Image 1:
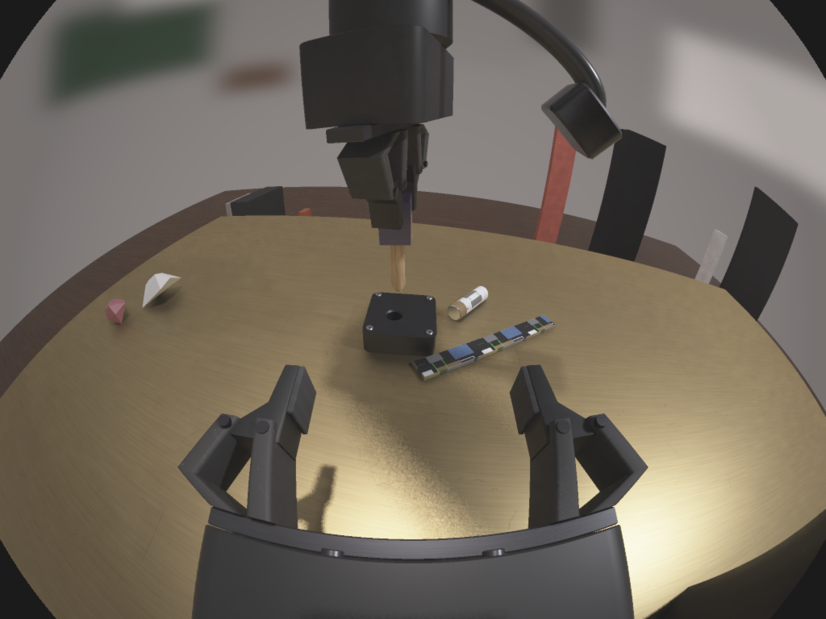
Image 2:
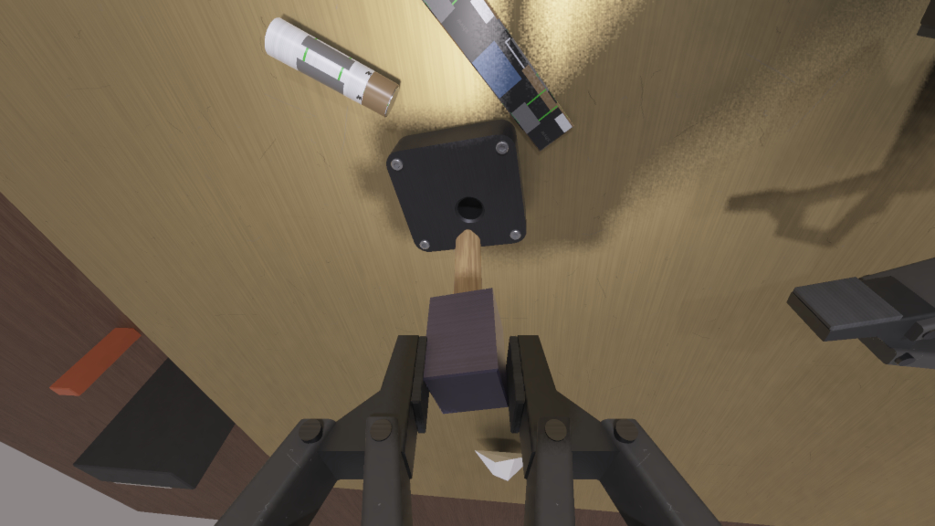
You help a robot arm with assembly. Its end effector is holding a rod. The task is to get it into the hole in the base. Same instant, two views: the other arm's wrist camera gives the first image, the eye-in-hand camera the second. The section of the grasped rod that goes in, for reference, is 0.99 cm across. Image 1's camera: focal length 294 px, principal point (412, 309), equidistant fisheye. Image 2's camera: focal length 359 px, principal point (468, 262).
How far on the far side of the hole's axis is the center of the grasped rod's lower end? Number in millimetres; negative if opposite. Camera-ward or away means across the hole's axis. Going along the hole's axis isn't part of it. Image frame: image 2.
-3.8
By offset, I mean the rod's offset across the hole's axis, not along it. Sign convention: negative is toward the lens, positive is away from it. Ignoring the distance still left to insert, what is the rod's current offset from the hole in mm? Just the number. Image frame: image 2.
-3.8
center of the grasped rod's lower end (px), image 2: (468, 233)
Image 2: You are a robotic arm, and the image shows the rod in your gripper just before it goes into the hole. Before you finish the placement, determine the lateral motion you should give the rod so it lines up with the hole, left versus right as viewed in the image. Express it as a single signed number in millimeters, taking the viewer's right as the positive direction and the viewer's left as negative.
-1.2 mm
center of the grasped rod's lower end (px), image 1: (398, 290)
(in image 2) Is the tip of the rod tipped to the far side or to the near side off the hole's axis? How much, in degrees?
1° to the near side
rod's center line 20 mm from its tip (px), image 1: (397, 267)
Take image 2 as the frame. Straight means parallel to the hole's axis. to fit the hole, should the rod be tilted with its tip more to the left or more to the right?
right
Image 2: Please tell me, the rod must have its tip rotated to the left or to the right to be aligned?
To the right.
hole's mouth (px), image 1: (394, 315)
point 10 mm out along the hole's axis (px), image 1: (394, 304)
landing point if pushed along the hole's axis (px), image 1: (397, 317)
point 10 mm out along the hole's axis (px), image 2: (467, 221)
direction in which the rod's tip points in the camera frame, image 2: [0.00, -0.66, 0.75]
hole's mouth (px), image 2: (469, 210)
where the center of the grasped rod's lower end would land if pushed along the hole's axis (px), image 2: (473, 203)
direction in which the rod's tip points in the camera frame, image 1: [0.01, 0.76, 0.65]
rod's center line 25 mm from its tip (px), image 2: (467, 275)
